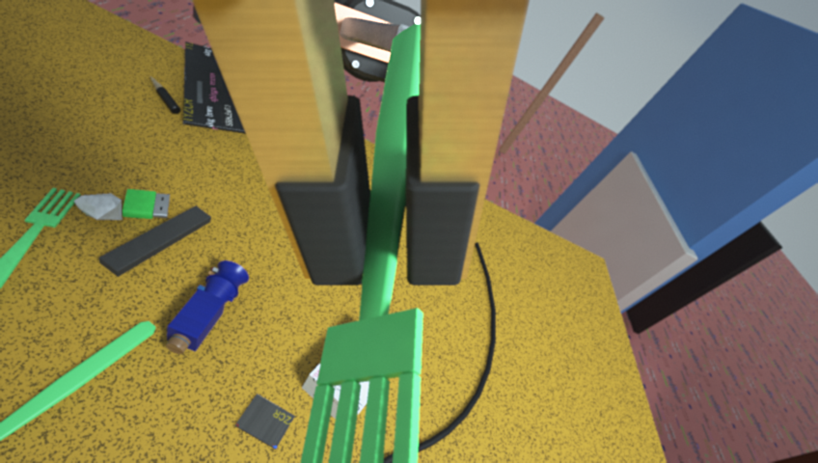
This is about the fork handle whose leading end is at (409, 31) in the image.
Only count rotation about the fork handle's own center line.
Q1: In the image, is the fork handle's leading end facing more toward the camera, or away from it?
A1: Away
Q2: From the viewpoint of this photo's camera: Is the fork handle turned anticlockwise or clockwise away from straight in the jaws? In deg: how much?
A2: Anticlockwise, 30.0 degrees
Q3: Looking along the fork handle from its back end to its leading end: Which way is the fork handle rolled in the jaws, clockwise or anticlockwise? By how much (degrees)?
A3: Anticlockwise, 30.0 degrees
